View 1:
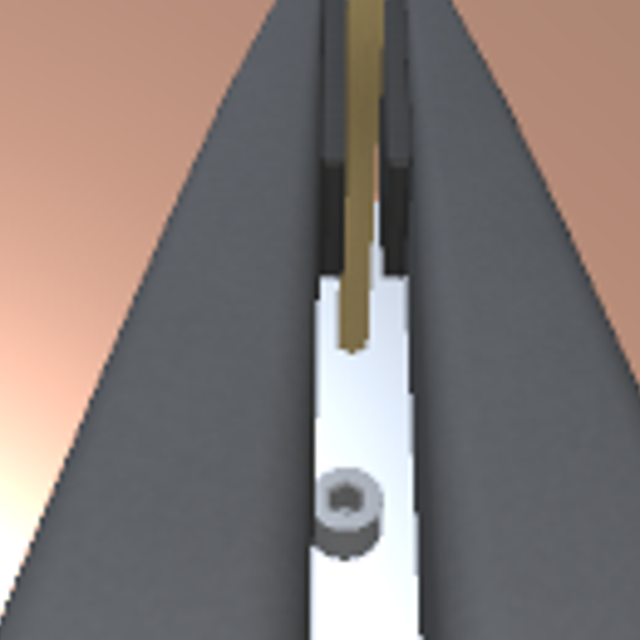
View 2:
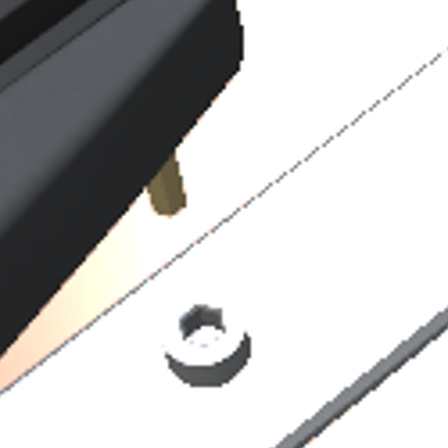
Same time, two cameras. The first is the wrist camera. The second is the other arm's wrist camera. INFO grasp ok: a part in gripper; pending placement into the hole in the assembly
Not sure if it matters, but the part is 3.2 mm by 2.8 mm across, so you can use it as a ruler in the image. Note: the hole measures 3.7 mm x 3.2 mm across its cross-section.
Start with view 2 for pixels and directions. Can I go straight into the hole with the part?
Yes. It's lined up and straight, so slide it straight in.
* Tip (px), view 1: (352, 342)
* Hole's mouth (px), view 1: (346, 498)
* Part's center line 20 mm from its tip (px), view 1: (359, 179)
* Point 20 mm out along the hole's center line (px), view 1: (351, 362)
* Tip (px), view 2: (169, 201)
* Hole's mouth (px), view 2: (202, 325)
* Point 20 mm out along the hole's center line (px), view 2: (174, 216)
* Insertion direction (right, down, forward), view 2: [-0.02, 0.53, 0.85]
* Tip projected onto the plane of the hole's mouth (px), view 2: (201, 325)
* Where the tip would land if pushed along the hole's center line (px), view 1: (346, 498)
